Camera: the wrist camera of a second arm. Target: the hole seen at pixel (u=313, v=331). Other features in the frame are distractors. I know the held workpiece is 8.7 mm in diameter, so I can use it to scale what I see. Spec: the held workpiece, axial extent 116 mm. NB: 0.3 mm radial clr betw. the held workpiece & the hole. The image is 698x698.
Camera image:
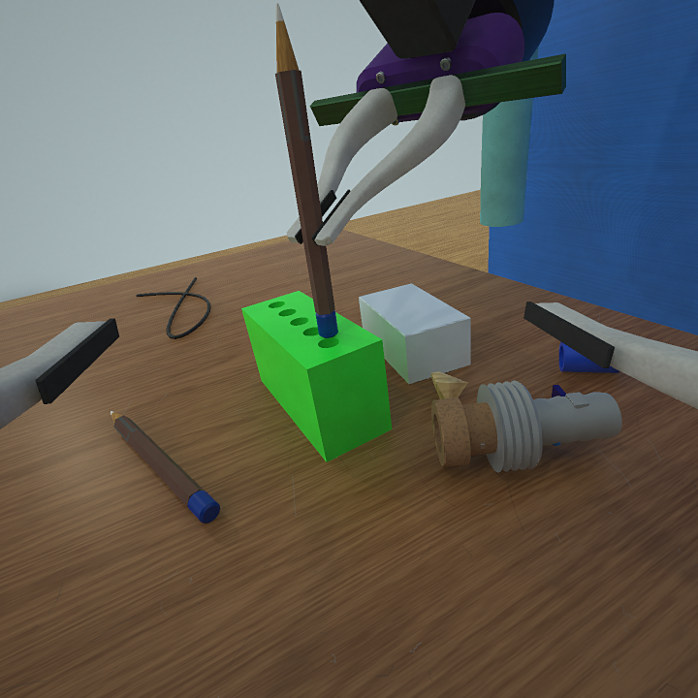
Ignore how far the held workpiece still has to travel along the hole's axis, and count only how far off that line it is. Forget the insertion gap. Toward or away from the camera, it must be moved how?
Away from the camera
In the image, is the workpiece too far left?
No
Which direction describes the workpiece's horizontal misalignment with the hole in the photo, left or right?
Right
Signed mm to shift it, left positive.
6.8 mm
